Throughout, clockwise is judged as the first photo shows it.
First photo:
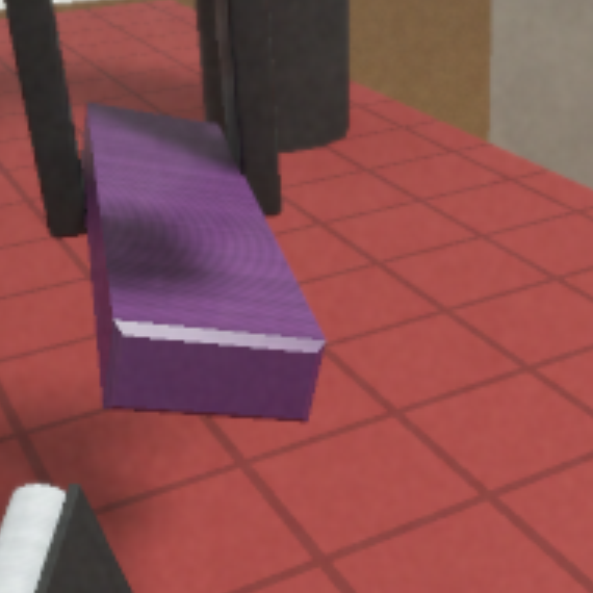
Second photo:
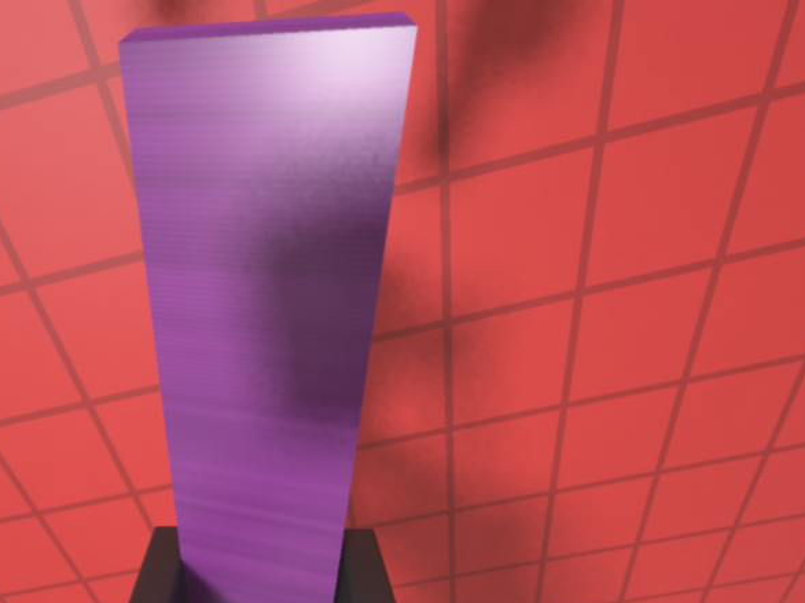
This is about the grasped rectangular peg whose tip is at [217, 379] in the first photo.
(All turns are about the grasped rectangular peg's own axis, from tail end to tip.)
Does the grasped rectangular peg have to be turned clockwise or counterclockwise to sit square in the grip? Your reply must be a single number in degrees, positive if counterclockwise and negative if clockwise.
+14

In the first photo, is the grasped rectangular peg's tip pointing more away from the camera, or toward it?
toward

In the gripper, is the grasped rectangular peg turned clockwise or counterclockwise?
clockwise
